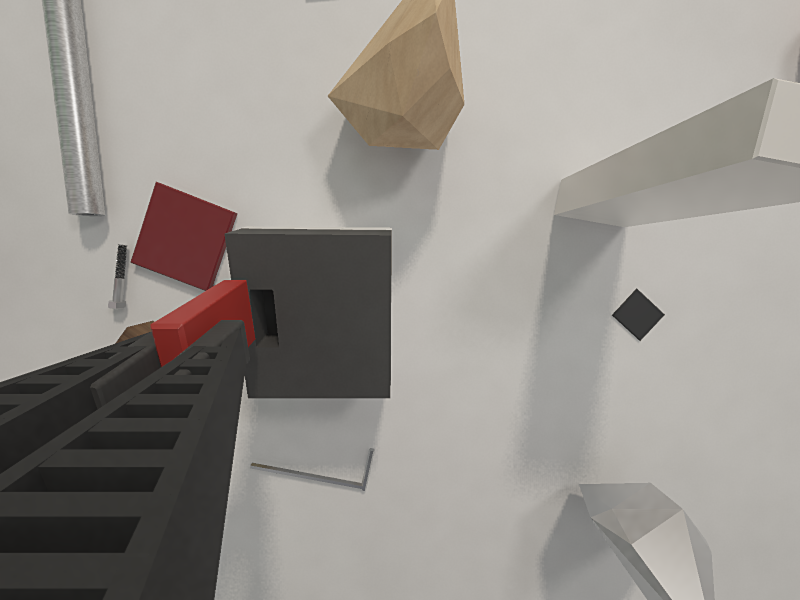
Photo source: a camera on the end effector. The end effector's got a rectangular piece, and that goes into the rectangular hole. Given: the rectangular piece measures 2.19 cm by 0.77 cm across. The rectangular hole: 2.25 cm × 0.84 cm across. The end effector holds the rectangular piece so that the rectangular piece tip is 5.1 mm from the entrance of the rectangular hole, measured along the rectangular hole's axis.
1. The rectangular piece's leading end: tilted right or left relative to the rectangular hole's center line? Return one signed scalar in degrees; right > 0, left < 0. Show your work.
Leading end at [240, 309]
10 mm back along its center line: [227, 321]
If it were straight, that would be at [227, 320]
The difference has a component of 0.7 px left
At about 3.21 px/mm, that's 0.7 / 3.21 = 0.2 mm
Its back end leans asin(0.2 / 10) = 1° that way, so its leading end points right
Final answer: 1

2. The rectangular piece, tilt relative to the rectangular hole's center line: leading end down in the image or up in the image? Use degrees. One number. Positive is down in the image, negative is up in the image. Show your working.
Leading end at [240, 309]
10 mm back along its center line: [227, 321]
If it were straight, that would be at [227, 320]
The difference has a component of 0.7 px down in the image
At about 3.0 px/mm, that's 0.7 / 3.0 = 0.2 mm
Its back end leans asin(0.2 / 10) = 1° that way, so its leading end points up in the image
Final answer: -1

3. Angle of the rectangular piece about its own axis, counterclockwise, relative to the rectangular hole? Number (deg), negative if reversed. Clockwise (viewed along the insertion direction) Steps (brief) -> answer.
Across its leading end, its midline runs from [236, 280] to [245, 337]
Matched to the rectangular hole, that would run from [236, 280] to [244, 337]
So it's rolled about 1° counterclockwise
Final answer: 1

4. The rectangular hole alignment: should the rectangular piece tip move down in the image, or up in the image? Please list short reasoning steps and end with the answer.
Leading end at [240, 309], rectangular hole at [264, 319]
Gap along the axis ≈ 5.1 mm
Pushed straight in, it lands at [246, 304]
Its miss has a component of 14.6 px up in the image
Scale that way ≈ 2.65 px/mm
Offset = 14.6 / 2.65 = 5.5 mm
Final answer: Down
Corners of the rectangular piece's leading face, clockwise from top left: [226, 280], [245, 280], [254, 337], [236, 337]
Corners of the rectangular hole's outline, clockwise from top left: [249, 289], [273, 289], [279, 347], [256, 347]
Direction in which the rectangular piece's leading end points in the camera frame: [0.00, -0.34, 0.94]
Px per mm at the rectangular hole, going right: 2.8
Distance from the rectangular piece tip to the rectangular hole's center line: 7.9 mm
